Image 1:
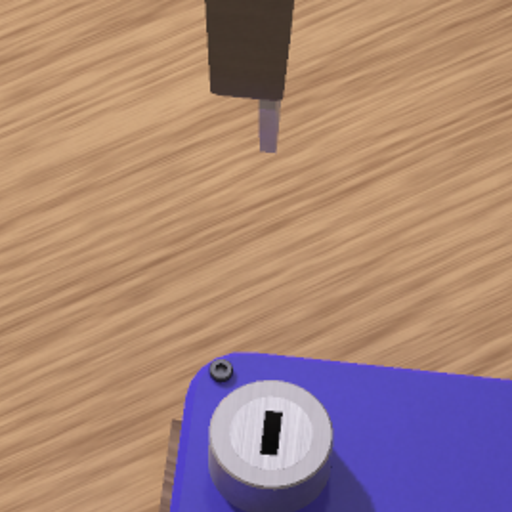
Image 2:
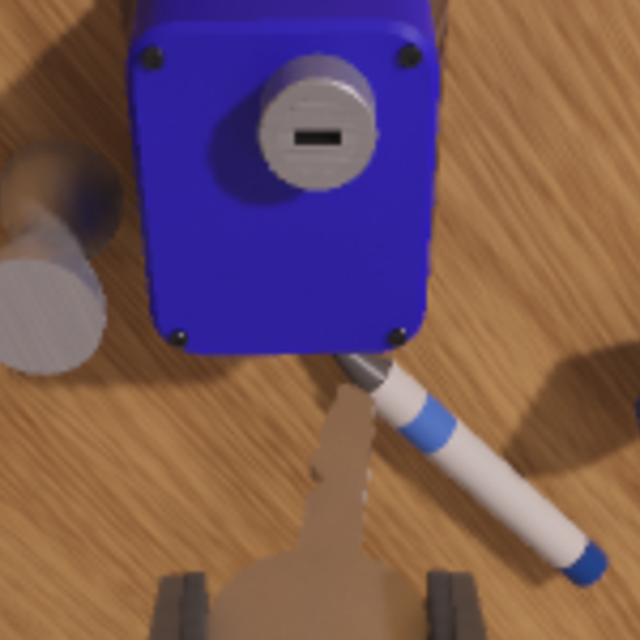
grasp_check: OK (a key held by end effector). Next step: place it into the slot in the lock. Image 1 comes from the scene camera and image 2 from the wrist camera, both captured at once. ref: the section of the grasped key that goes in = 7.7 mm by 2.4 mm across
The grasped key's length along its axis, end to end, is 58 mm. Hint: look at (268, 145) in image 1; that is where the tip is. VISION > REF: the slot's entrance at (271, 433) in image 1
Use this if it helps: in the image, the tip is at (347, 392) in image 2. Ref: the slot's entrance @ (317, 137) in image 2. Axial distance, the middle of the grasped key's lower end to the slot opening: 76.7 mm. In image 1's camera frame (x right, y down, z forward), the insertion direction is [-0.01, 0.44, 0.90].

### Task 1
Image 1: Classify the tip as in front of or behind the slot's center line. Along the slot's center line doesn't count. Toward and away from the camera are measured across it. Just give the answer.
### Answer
behind
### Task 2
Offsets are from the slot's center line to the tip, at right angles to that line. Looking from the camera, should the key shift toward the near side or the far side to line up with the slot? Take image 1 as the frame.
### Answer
Near side
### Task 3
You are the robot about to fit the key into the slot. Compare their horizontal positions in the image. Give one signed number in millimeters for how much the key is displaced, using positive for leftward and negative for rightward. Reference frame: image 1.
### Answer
+3 mm
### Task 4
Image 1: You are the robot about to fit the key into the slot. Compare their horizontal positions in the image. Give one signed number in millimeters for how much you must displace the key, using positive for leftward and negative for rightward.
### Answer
-3 mm
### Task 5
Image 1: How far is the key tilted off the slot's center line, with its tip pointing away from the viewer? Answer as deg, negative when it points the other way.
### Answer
+5.4
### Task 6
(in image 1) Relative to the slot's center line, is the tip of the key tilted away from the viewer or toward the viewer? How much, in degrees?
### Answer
away, 5.4°
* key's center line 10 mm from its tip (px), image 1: (269, 109)
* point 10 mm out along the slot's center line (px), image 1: (273, 403)
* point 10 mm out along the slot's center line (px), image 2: (318, 166)
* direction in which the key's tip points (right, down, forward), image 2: [0.09, -0.72, 0.69]
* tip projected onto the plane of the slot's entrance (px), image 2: (338, 120)
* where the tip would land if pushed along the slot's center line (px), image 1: (254, 412)
